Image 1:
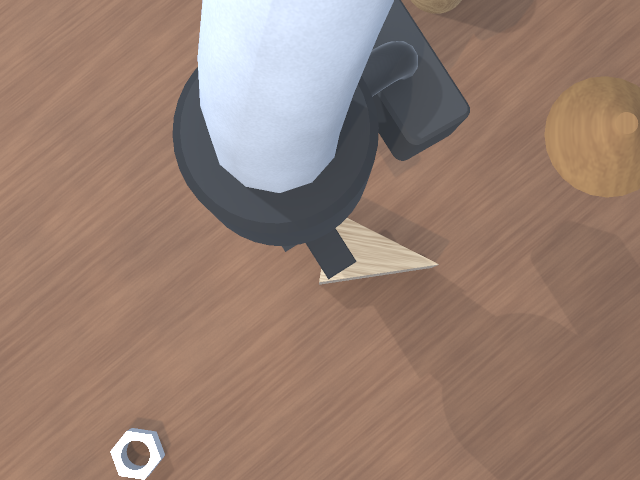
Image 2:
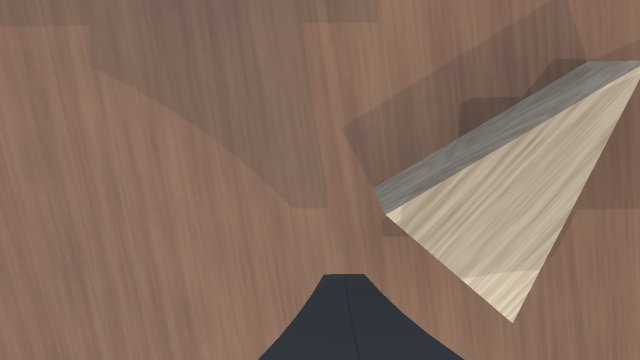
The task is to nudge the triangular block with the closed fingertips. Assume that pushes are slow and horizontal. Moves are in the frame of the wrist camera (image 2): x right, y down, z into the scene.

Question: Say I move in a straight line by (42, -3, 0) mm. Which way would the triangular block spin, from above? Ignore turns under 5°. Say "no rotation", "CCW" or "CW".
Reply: CCW

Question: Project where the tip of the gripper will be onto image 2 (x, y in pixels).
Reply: (512, 267)

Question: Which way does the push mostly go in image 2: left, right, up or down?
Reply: right

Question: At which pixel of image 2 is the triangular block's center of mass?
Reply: (494, 190)

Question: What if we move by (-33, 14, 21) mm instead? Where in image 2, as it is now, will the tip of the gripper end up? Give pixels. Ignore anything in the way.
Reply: (224, 318)

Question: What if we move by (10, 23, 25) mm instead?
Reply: (375, 345)

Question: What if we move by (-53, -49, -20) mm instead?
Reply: (103, 71)
